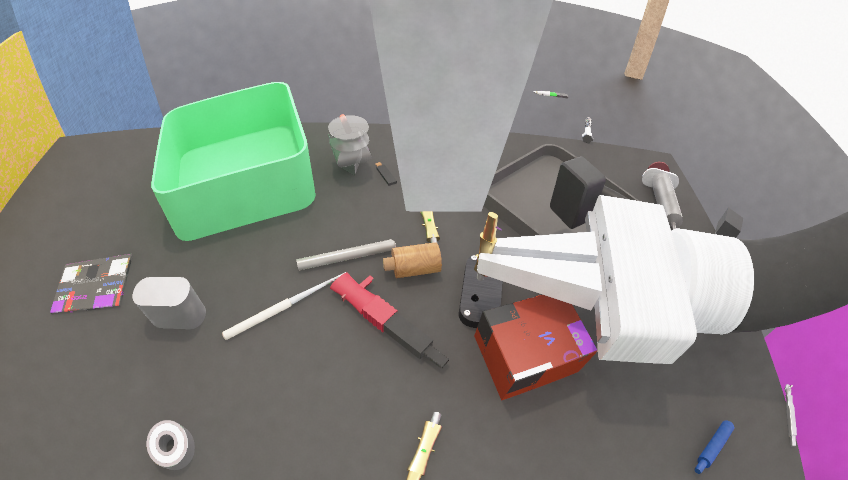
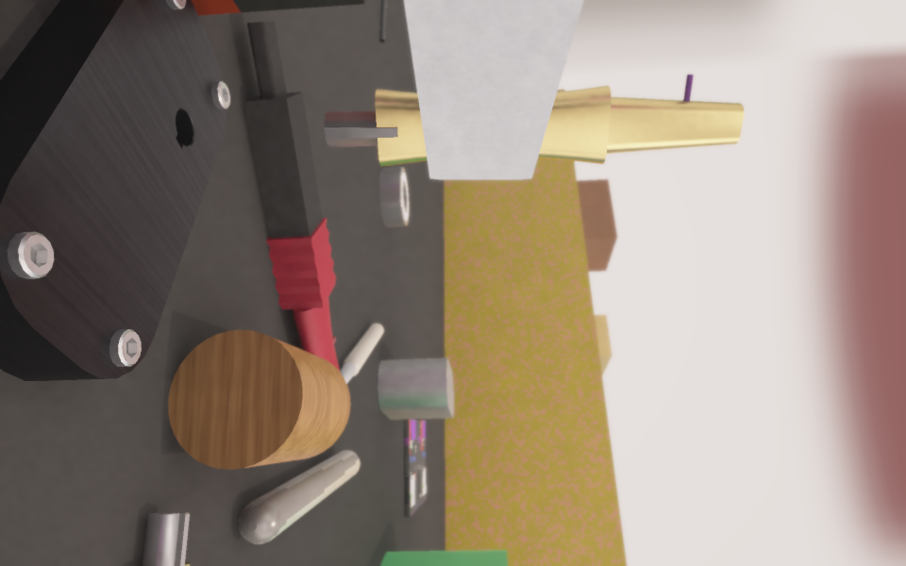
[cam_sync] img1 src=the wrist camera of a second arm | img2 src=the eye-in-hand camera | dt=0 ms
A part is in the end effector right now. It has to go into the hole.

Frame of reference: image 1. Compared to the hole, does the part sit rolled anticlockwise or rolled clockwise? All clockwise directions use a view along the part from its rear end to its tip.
Clockwise
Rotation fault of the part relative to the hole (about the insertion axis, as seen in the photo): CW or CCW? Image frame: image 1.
CW
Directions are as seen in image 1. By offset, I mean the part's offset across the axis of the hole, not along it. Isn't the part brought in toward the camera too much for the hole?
No
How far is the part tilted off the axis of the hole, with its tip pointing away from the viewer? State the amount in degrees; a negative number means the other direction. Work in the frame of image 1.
0
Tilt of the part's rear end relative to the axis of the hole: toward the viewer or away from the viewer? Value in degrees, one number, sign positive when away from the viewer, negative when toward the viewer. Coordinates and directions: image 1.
0
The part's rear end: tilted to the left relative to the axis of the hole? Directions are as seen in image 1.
Yes
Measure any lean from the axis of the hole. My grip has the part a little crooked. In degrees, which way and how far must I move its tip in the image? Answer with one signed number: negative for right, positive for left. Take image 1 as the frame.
3°
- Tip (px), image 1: (480, 277)
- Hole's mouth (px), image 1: (474, 298)
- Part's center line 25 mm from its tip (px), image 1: (485, 254)
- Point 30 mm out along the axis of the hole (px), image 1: (481, 274)
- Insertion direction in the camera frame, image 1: [-0.06, 0.65, 0.76]
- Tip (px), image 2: (328, 129)
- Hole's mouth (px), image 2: (185, 127)
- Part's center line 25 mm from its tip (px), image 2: (495, 126)
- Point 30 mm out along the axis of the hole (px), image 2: (378, 116)
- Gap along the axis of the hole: 22.6 mm
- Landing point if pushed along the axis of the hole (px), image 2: (181, 137)
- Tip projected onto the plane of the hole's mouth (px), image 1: (475, 295)
